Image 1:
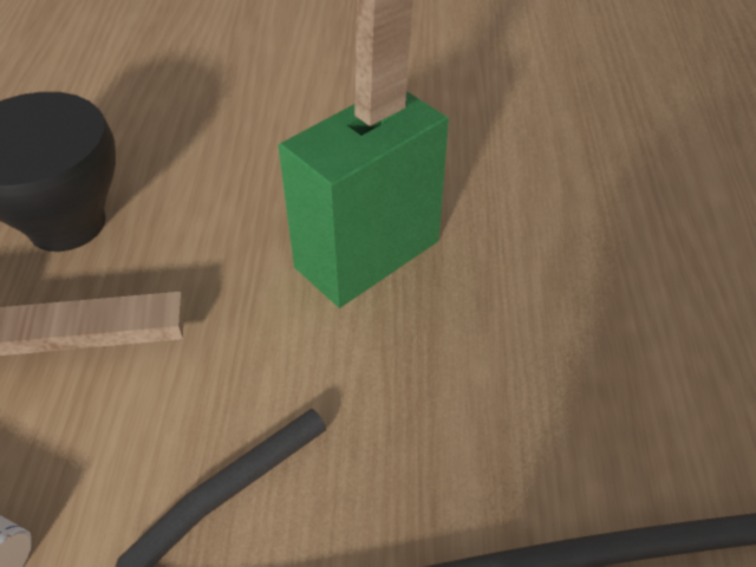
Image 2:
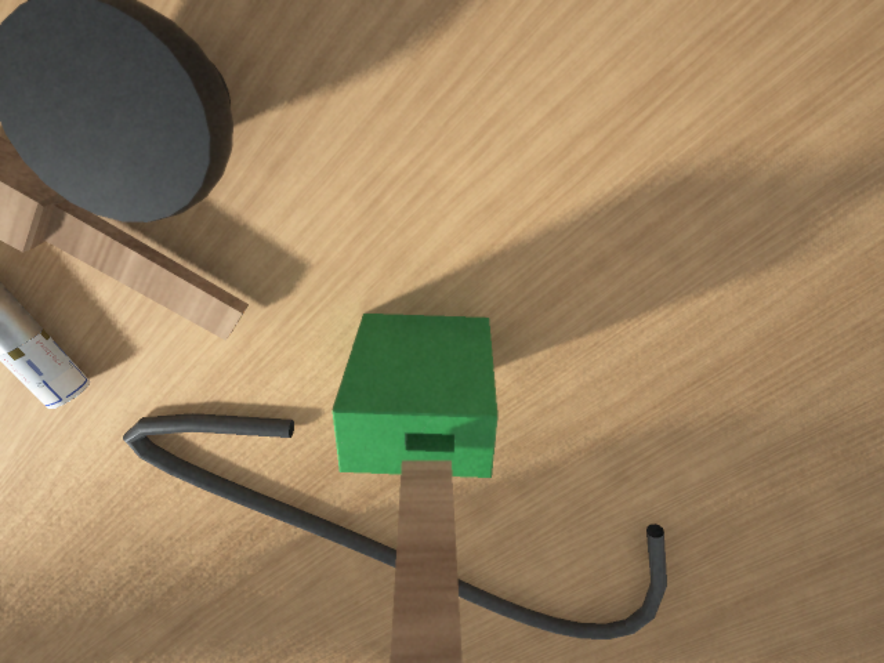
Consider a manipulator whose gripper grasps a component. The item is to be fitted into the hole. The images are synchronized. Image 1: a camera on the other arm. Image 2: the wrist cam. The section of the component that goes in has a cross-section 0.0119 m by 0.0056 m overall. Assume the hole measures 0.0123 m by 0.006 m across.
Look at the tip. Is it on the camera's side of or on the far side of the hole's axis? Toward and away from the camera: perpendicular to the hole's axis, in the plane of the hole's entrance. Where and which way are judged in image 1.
camera's side
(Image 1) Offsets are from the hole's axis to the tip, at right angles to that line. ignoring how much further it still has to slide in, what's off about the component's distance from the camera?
it's too close
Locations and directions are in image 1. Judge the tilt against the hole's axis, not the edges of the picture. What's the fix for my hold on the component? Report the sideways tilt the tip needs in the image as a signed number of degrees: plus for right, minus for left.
2°
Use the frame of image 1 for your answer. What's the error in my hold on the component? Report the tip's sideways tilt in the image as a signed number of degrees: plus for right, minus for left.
-2°
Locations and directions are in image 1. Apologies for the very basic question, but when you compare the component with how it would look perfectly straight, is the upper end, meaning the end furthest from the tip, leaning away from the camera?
Yes
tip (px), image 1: (380, 111)
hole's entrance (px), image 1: (371, 120)
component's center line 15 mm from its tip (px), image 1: (382, 57)
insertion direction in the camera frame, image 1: [0.00, 0.65, 0.76]
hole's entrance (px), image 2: (429, 442)
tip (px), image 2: (426, 468)
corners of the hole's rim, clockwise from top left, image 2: (404, 432), (455, 434), (454, 452), (405, 450)
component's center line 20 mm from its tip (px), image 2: (426, 541)
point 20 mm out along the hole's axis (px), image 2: (424, 509)
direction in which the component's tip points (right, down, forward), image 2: [-0.02, -0.53, 0.85]
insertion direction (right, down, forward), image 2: [0.03, -0.53, 0.85]
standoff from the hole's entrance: 5.1 mm
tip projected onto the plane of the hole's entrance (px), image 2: (427, 453)
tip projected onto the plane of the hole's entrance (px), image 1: (380, 128)
